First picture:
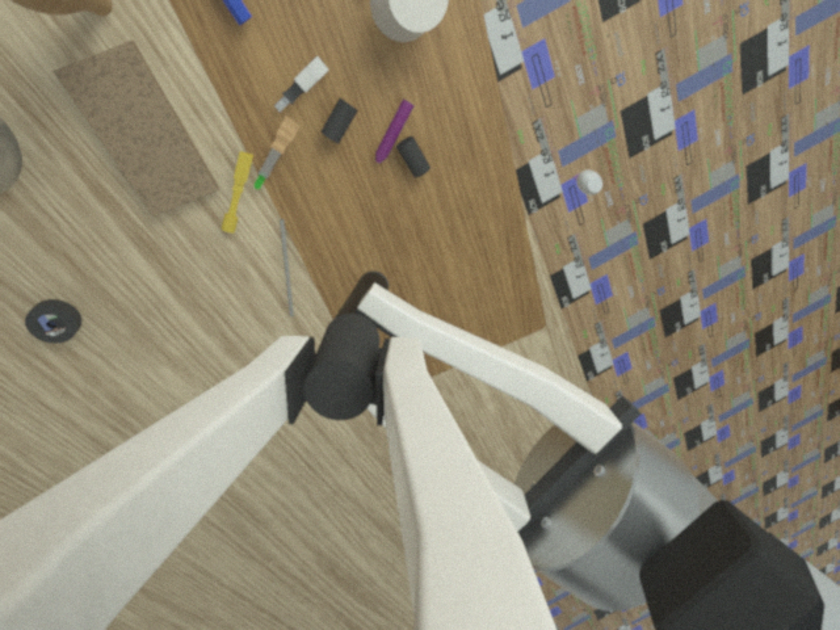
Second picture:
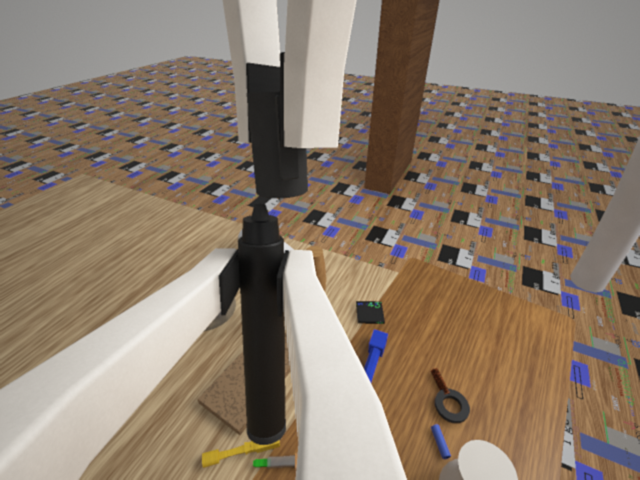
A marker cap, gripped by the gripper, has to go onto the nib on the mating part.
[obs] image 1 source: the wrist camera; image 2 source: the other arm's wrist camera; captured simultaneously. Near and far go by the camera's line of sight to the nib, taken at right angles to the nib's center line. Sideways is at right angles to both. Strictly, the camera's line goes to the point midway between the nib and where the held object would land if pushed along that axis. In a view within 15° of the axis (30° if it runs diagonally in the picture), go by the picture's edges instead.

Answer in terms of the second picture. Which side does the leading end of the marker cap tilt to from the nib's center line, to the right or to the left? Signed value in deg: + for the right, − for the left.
3

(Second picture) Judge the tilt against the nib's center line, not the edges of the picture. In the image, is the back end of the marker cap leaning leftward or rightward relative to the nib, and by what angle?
Leftward, 3°

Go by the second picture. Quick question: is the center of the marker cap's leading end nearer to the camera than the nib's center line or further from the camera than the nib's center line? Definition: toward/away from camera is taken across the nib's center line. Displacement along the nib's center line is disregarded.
nearer

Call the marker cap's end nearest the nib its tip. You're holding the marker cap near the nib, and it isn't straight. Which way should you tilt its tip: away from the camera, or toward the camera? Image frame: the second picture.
toward

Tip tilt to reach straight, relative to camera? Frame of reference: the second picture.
5° toward the camera.
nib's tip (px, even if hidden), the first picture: (341, 351)
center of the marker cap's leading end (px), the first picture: (352, 339)
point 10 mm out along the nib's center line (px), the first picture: (336, 362)
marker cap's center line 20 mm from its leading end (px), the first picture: (345, 366)
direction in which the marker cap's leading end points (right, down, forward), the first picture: [-0.02, -0.36, 0.93]
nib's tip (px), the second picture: (260, 204)
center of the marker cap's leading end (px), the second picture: (282, 191)
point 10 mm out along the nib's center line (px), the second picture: (259, 178)
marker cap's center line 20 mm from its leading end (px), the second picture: (278, 137)
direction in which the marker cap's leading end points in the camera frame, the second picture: [0.03, 0.93, 0.37]
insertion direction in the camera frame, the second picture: [-0.02, 0.96, 0.29]
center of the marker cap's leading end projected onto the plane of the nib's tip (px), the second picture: (282, 205)
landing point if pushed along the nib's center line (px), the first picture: (354, 334)

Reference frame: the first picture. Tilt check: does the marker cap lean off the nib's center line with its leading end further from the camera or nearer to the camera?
nearer

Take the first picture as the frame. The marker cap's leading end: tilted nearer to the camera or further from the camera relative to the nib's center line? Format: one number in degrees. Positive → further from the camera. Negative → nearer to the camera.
-4
